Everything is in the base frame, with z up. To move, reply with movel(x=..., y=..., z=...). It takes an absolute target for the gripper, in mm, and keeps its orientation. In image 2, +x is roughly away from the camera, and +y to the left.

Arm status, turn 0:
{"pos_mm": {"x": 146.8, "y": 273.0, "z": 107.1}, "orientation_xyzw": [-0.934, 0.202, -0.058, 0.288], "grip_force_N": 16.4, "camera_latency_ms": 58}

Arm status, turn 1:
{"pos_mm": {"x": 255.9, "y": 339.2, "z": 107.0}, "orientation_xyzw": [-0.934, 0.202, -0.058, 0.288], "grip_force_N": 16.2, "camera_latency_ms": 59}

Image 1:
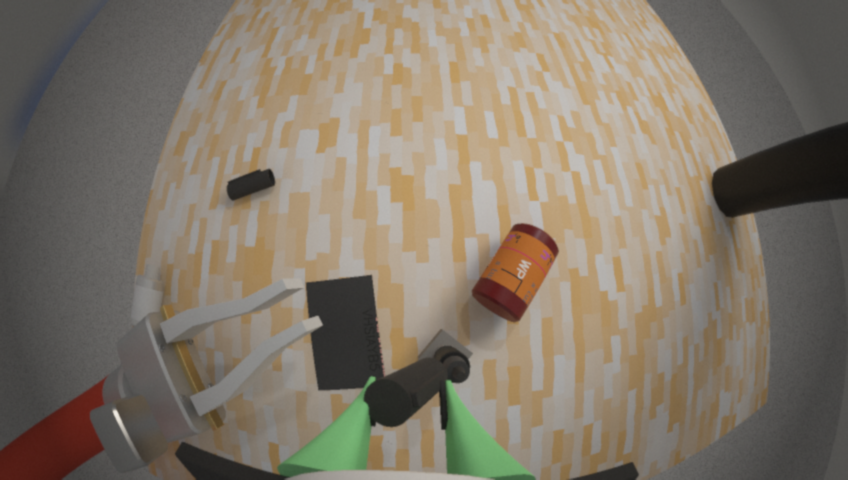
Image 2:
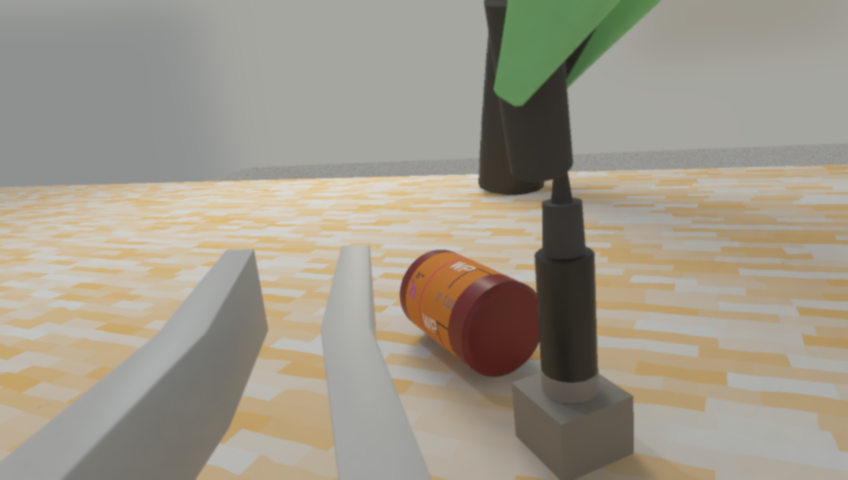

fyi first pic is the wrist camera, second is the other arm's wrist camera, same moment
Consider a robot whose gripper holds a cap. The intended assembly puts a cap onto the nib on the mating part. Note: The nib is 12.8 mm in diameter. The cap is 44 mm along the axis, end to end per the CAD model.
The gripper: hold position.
movel(x=255.9, y=339.2, z=107.0)
